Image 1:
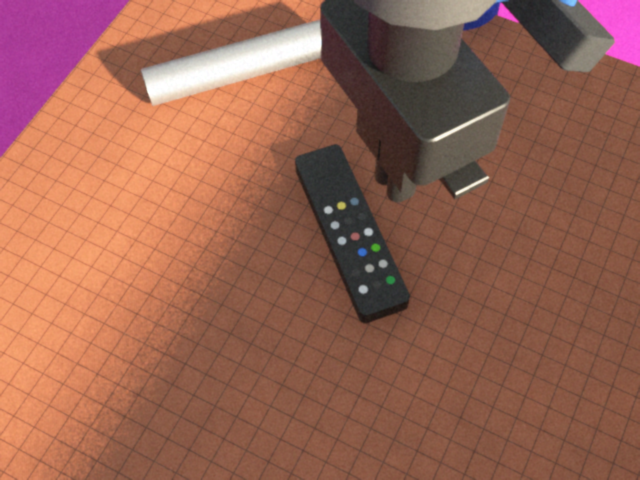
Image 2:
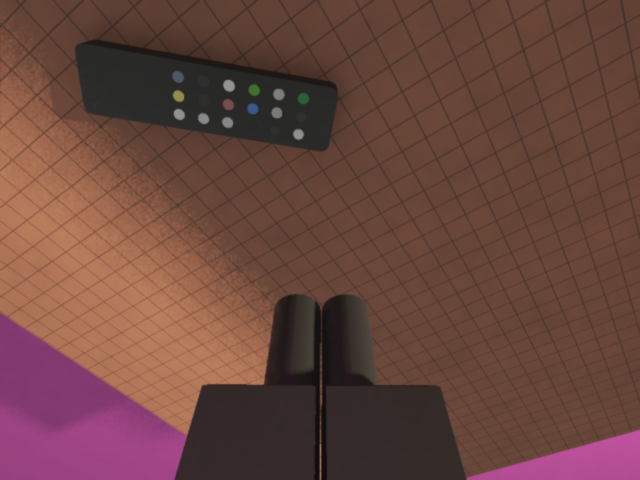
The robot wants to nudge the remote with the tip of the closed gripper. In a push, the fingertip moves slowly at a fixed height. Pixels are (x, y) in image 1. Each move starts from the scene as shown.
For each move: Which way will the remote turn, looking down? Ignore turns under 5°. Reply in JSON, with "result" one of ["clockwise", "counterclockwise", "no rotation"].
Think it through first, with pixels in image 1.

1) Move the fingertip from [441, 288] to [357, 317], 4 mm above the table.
Center of mass: [349, 229]
Looking along the push, its line passes 76 mm left of the center of mass.
Pushing on the left turns it clockwise.
Answer: {"result": "clockwise"}

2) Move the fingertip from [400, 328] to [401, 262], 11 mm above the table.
Center of mass: [349, 229]
Looking along the push, its line passes 45 mm right of the center of mass.
Pushing on the right turns it counterclockwise.
Answer: {"result": "counterclockwise"}

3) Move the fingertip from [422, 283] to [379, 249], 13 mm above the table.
Center of mass: [349, 229]
Looking along the push, its line passes 1 mm right of the center of mass.
The fingertip meets that side 63° from head-on, so it slides along it, and the force ends up left of the center of mass.
That turns it clockwise.
Answer: {"result": "clockwise"}

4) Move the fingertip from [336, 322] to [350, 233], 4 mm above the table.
Center of mass: [349, 229]
Looking along the push, its line passes 1 mm right of the center of mass.
The fingertip meets that side 61° from head-on, so it slides along it, and the force ends up right of the center of mass.
That turns it counterclockwise.
Answer: {"result": "counterclockwise"}

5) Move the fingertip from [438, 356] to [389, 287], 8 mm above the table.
Center of mass: [349, 229]
Looking along the push, its line passes 1 mm left of the center of mass.
That leaves almost no lever to turn it.
Answer: {"result": "no rotation"}

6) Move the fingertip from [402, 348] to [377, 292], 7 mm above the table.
Center of mass: [349, 229]
The line of the push goes through the center of mass.
That leaves almost no lever to turn it.
Answer: {"result": "no rotation"}

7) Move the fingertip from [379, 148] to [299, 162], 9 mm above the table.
Center of mass: [349, 229]
Looking along the push, its line passes 76 mm right of the center of mass.
Pushing on the right turns it counterclockwise.
Answer: {"result": "counterclockwise"}

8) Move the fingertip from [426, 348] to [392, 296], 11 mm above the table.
Center of mass: [349, 229]
Looking along the push, its line passes 1 mm left of the center of mass.
That leaves almost no lever to turn it.
Answer: {"result": "no rotation"}
